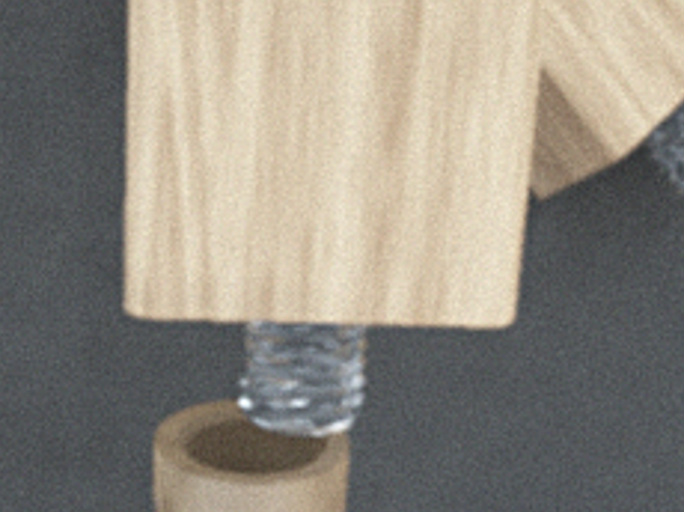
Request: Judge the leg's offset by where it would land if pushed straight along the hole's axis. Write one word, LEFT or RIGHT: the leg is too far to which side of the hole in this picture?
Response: RIGHT

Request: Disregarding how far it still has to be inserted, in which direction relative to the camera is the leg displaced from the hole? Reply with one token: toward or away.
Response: away
